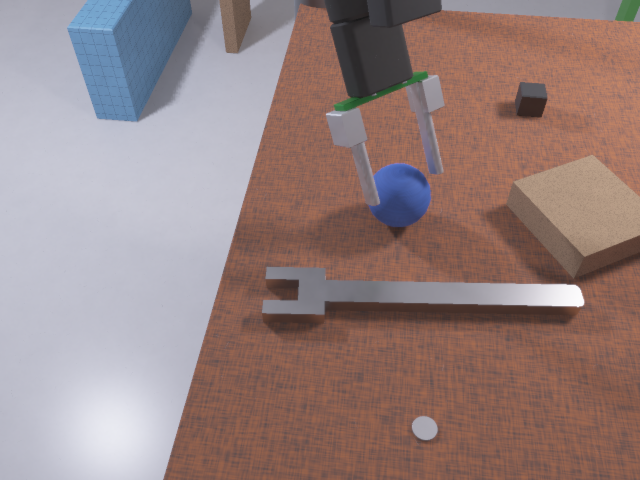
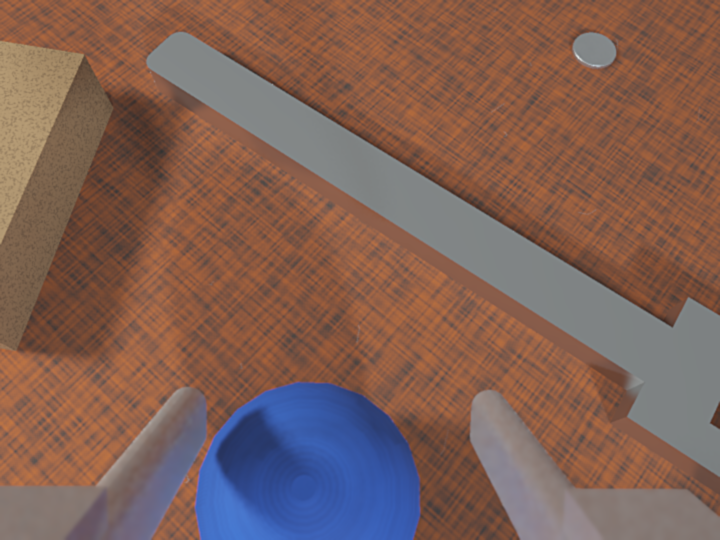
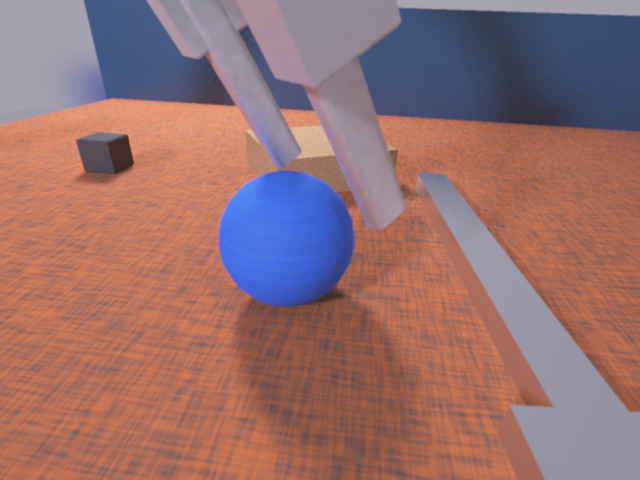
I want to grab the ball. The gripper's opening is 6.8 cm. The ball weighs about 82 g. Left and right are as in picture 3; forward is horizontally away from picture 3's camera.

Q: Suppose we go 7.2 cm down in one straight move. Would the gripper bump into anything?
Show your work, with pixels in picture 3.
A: Path of the gripper's tip: (329, 182) to (322, 307)
Height above the table: 6.0 cm to -1.1 cm
After 1.2 cm, a finger hits the ball at (281, 189).
Answer: Yes
